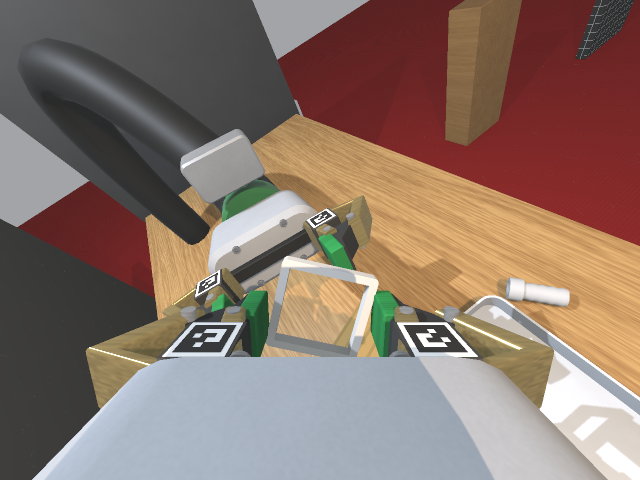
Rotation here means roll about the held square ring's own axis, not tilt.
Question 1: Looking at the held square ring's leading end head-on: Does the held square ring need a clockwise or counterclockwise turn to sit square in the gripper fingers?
clockwise
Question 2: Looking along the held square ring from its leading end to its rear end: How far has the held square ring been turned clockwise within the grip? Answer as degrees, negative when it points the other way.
-13.1
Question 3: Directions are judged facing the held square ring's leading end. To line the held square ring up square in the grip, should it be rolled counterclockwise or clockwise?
clockwise
